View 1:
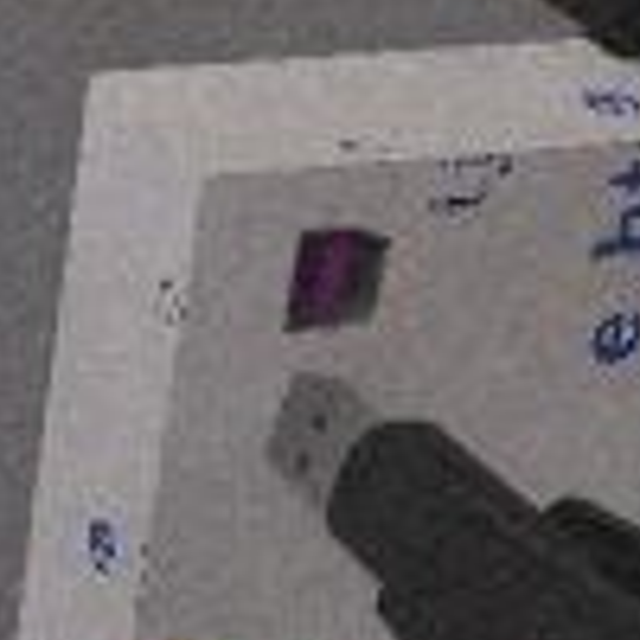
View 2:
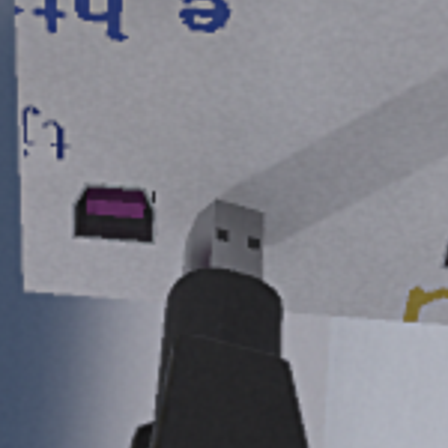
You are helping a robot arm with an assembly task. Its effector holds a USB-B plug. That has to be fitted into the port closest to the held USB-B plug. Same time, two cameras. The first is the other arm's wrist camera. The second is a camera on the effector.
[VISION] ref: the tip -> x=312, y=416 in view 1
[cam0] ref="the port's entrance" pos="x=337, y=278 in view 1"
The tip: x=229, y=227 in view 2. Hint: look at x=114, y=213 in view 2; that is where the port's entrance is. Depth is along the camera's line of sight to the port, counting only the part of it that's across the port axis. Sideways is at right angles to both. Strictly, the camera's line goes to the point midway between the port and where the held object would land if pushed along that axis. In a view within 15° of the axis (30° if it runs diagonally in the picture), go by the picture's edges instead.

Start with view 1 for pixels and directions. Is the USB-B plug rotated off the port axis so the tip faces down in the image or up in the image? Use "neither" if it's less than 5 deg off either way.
neither
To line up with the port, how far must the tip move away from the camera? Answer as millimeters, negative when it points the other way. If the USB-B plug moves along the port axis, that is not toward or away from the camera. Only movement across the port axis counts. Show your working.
View 1: tip at x=312, y=416, port at x=337, y=278
View 2: tip at x=229, y=227, port at x=114, y=213
Let g be the gap along the axis, d the offset away from view 1's camera, and s the offset downward in view 1
s ≈ 9.7 mm
In view 1 it looks 6.5 mm out along the axis: 0.62 g + 0.78 d - 0.02 s = 6.5
In view 2 it looks -0.2 mm out along the axis: 0.7 g - 0.56 d + 0.43 s = -0.2
Solving: g = 0.4 mm, d = 8.3 mm
Answer: -8.3
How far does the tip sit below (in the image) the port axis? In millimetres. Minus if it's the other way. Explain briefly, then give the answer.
Tip at x=312, y=416, port at x=337, y=278
Gap along the axis ≈ 0.3 mm
Pushed straight in, it lands at x=310, y=415
Its miss has a component of 118.2 px down in the image
Scale that way ≈ 12.17 px/mm
Offset = 118.2 / 12.17 = 9.7 mm
Answer: 9.7
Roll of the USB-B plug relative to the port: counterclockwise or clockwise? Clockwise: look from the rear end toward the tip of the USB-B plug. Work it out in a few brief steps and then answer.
Across its tip, its midline runs from x=295, y=458 to x=329, y=374
Matched to the port, that would run from x=305, y=458 to x=319, y=374
So it's rolled about 14° clockwise
Answer: clockwise
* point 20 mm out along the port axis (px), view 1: x=456, y=385
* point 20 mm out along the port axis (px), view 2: x=96, y=350
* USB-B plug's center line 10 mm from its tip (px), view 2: x=225, y=290
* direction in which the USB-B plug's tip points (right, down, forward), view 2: [0.01, -0.70, 0.71]
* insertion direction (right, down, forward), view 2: [0.01, -0.73, 0.68]
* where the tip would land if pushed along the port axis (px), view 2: x=229, y=225
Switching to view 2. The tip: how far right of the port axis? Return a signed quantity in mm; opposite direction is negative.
12.8
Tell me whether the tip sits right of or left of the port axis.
right
